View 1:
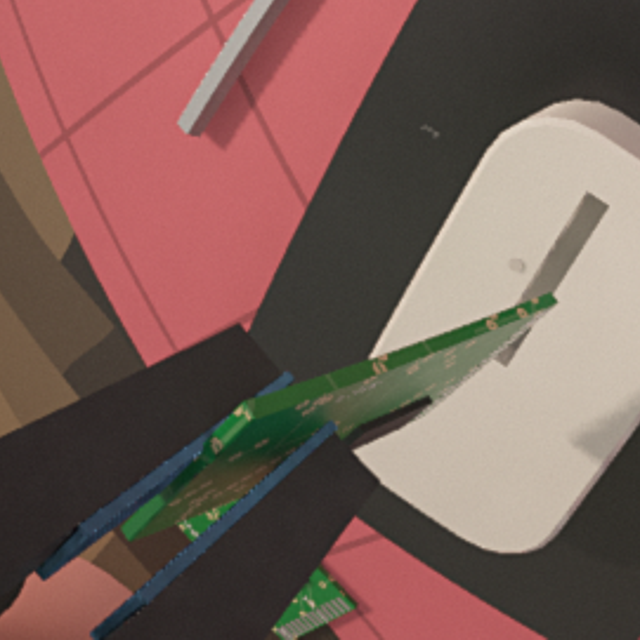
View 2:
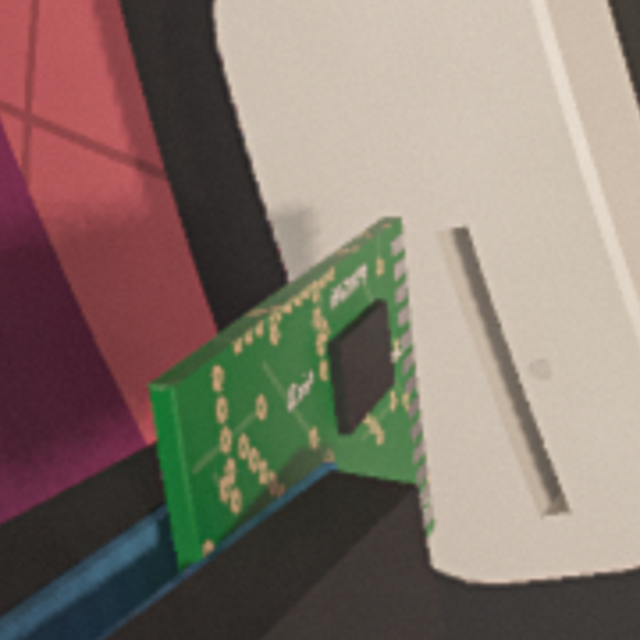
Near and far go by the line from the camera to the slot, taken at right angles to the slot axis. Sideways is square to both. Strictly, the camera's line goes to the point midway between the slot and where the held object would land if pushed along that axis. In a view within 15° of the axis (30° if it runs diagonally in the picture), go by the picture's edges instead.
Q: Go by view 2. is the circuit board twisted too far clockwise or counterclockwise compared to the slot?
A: clockwise
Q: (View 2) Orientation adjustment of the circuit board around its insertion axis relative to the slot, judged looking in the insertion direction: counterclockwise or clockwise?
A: counterclockwise
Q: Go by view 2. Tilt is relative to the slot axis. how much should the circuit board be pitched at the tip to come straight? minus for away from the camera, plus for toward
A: +13°
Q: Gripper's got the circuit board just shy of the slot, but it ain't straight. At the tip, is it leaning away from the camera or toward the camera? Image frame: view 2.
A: Away
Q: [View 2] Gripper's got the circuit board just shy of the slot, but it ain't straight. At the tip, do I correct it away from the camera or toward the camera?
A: Toward
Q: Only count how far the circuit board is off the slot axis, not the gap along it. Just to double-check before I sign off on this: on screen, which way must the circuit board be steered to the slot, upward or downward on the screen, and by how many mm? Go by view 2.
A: Downward, 5.2 mm
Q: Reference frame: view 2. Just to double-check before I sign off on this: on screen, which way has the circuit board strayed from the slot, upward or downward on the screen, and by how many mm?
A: Upward, 5.2 mm
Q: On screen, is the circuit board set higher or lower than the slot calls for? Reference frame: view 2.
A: higher
